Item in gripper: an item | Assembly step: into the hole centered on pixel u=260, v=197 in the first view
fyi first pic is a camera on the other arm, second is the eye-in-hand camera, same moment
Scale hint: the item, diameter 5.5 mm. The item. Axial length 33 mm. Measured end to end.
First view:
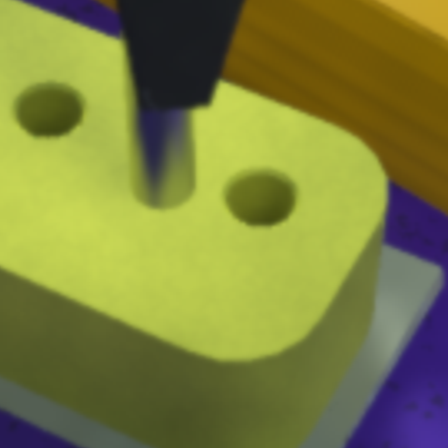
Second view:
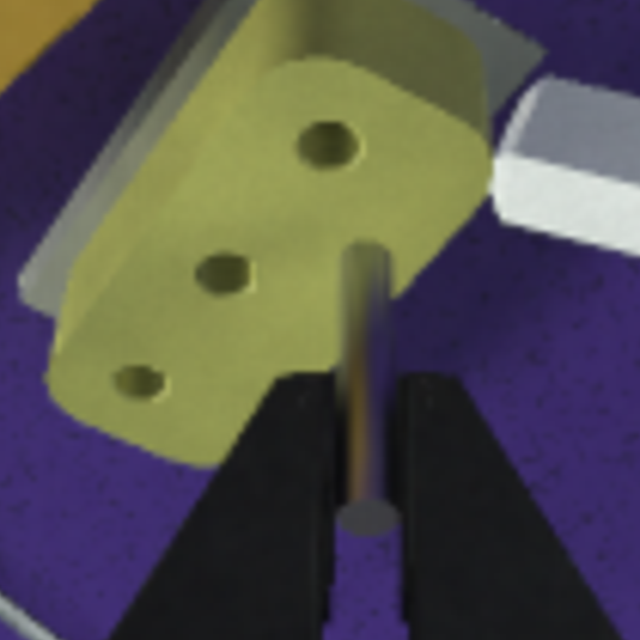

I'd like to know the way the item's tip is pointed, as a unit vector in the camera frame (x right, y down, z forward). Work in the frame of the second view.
[-0.01, -0.57, 0.82]
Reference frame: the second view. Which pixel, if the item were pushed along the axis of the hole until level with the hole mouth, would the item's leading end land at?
(366, 213)
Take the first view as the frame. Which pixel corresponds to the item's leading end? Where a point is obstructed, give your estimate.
(163, 184)
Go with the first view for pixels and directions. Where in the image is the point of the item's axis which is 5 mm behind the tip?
(161, 146)
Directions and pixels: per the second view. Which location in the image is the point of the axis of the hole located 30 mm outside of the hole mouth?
(320, 360)
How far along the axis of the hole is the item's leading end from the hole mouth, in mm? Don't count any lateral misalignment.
7.2 mm
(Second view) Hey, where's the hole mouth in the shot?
(329, 148)
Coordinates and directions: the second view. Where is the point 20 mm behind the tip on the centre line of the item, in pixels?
(367, 407)
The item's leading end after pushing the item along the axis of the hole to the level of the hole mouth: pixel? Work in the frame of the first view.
(163, 237)
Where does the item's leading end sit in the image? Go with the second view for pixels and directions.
(365, 259)
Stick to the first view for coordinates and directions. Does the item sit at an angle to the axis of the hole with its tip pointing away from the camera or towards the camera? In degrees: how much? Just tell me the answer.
Away, 1°
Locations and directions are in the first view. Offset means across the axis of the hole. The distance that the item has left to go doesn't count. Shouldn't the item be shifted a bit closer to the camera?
No
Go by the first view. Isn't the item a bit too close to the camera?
Yes
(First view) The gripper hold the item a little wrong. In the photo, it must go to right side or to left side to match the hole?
Right side
